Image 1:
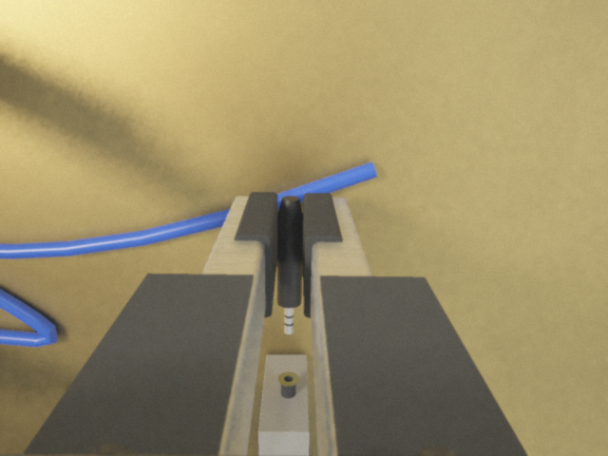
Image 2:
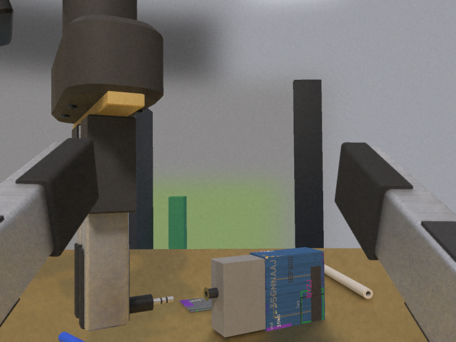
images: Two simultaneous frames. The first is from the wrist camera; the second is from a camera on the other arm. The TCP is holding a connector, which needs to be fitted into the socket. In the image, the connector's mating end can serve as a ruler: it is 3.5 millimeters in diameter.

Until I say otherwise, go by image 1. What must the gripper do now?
It's lined up and straight, so guide it straight in.
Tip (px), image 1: (288, 333)
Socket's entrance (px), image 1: (288, 378)
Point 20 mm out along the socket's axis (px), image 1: (288, 337)
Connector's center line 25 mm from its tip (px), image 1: (289, 276)
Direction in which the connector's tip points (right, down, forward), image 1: [-0.02, 0.93, 0.36]
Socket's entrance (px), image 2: (206, 294)
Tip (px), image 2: (173, 298)
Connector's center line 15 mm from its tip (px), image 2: (149, 302)
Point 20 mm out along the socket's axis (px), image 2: (176, 298)
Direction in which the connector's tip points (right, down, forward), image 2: [0.89, 0.00, 0.46]
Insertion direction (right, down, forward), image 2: [0.89, 0.00, 0.46]
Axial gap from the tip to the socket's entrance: 22.2 mm
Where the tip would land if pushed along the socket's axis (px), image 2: (206, 294)
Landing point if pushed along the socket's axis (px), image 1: (288, 378)

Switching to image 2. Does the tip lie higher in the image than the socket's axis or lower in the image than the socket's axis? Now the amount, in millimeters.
0.0 mm

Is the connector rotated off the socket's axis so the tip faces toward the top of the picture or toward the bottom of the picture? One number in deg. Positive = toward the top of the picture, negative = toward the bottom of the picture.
0
